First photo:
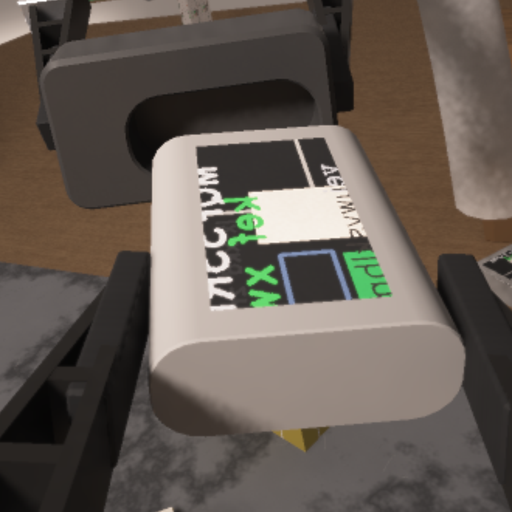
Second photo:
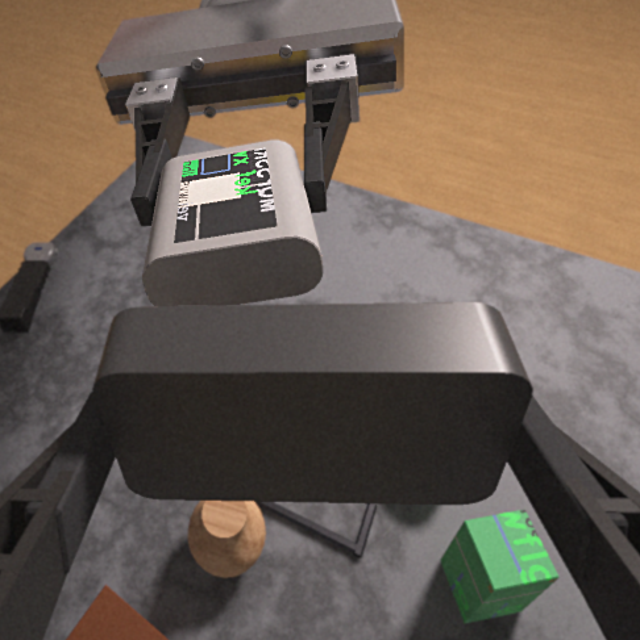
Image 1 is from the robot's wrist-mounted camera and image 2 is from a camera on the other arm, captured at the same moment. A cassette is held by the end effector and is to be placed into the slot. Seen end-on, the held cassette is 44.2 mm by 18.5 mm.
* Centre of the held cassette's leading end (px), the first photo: (257, 167)
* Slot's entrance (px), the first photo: (223, 131)
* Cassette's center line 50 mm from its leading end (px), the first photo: (304, 362)
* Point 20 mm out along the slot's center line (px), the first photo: (223, 170)
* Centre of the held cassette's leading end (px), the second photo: (232, 277)
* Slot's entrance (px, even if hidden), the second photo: (264, 381)
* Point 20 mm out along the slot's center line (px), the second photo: (265, 309)
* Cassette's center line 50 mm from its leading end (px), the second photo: (229, 178)
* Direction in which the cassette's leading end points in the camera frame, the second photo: [0.01, 0.52, -0.86]
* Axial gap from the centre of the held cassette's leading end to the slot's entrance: 27.3 mm
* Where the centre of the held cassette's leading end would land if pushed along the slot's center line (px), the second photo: (225, 370)
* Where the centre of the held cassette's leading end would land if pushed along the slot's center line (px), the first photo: (252, 114)

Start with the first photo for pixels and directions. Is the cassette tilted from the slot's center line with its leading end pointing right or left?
Left

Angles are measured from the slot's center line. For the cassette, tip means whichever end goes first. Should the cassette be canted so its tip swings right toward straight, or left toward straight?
Right

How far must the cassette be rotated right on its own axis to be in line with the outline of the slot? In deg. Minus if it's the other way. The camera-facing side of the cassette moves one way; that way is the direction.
-6

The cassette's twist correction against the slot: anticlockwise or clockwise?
The twist correction is anticlockwise.

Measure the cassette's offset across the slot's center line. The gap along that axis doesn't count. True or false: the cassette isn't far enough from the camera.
True

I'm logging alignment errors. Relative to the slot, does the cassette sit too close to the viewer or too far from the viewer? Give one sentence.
It sits too close to the viewer.

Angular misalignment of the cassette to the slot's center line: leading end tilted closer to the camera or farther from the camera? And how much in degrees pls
Closer, 5 degrees

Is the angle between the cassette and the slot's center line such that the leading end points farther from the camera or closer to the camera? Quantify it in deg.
Closer, 5 degrees

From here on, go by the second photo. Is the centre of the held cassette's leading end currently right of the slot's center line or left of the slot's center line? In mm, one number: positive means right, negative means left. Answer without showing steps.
-8.2
